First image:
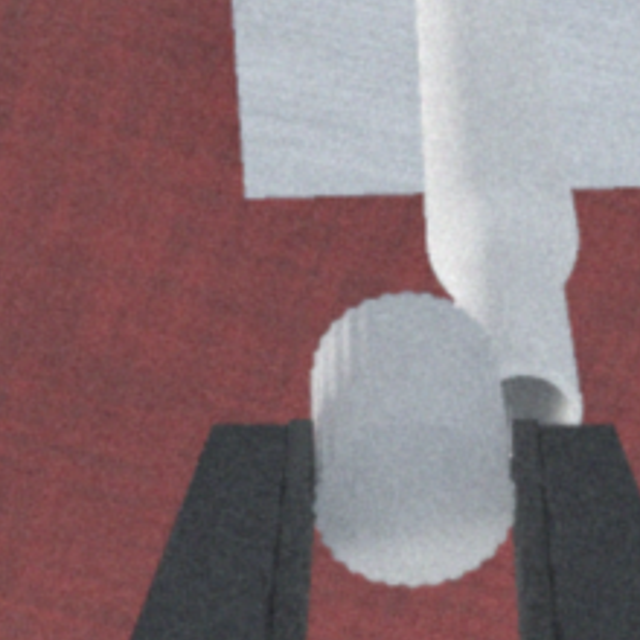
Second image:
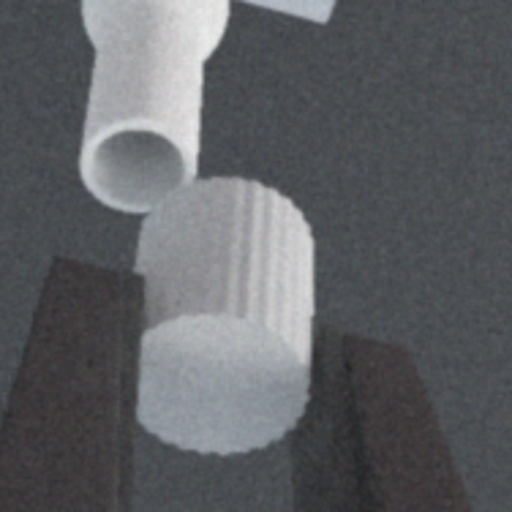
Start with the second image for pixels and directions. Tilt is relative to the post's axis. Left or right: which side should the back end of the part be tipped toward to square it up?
Right
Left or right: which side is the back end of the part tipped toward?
Left
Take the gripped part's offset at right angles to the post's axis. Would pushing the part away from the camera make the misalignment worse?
Yes
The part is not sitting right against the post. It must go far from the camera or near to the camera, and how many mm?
Near to the camera, by 8.4 mm.
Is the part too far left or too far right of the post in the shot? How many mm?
Right, 9.1 mm
